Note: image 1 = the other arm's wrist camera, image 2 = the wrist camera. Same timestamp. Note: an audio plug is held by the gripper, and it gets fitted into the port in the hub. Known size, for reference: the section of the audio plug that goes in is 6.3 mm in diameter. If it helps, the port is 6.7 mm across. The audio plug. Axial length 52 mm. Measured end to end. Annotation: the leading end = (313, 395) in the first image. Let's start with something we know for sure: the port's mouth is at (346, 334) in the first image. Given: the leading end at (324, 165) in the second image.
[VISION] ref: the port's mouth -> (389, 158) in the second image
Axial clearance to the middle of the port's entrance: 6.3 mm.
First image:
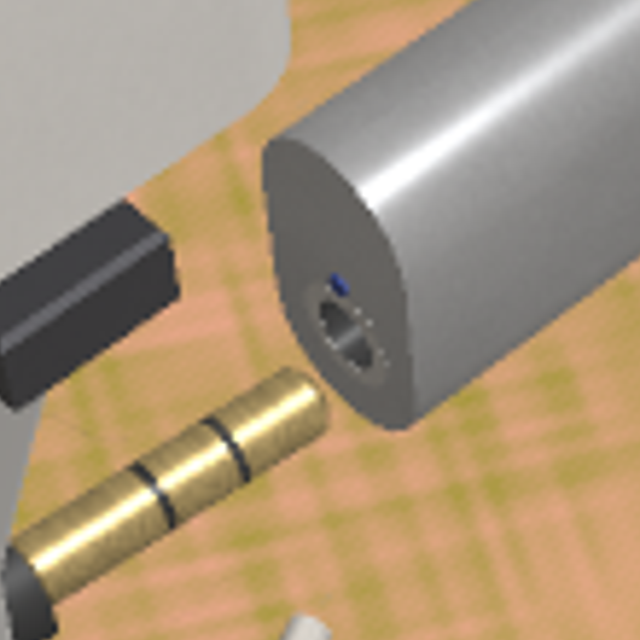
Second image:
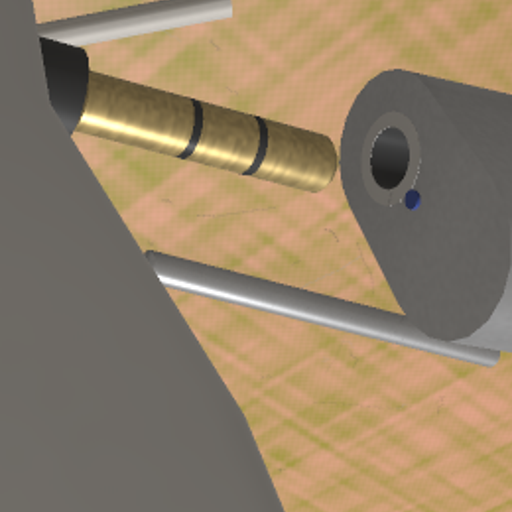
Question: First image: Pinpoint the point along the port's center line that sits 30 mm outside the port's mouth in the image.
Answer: (72, 532)
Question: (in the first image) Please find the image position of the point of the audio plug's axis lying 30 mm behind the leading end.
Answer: (19, 581)
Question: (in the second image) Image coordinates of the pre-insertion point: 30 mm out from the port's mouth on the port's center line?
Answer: (128, 103)
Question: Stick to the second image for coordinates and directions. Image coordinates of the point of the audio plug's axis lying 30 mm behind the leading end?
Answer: (68, 96)
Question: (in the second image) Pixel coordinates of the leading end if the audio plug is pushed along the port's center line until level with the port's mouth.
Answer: (376, 175)
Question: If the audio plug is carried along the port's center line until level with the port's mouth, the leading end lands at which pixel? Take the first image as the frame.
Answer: (368, 354)
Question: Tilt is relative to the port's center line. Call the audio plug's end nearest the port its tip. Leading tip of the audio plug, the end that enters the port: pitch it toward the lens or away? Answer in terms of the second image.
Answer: Toward the lens
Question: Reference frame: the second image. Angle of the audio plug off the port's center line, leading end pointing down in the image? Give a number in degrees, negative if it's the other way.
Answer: 3.1
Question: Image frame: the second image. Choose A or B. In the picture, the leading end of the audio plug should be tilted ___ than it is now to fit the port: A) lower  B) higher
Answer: B
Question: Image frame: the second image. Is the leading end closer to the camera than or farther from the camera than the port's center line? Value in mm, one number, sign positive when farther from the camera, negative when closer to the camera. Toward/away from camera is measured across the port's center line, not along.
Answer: 2
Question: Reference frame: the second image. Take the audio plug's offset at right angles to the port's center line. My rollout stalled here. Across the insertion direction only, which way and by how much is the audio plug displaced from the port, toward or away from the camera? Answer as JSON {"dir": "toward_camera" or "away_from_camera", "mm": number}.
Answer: {"dir": "away_from_camera", "mm": 2}
